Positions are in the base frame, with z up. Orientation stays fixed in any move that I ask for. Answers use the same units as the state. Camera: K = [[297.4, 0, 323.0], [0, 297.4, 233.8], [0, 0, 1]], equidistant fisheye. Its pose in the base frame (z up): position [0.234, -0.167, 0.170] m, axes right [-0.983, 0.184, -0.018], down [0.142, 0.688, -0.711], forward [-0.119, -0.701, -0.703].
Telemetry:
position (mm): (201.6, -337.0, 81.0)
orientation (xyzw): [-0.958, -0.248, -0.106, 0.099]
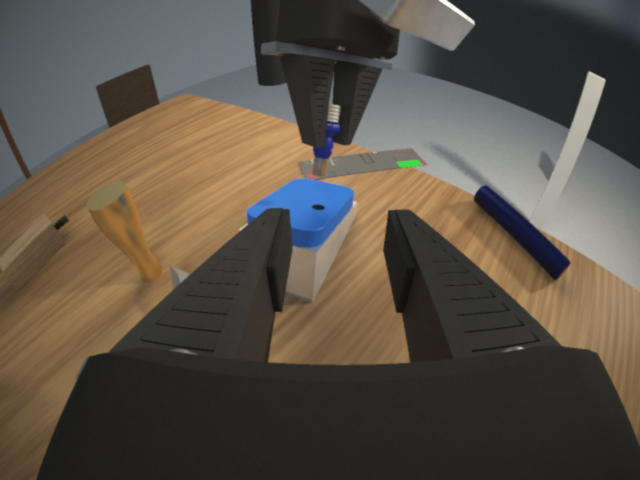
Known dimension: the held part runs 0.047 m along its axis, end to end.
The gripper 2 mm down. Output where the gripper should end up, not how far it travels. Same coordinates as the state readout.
(201.6, -337.0, 79.0)
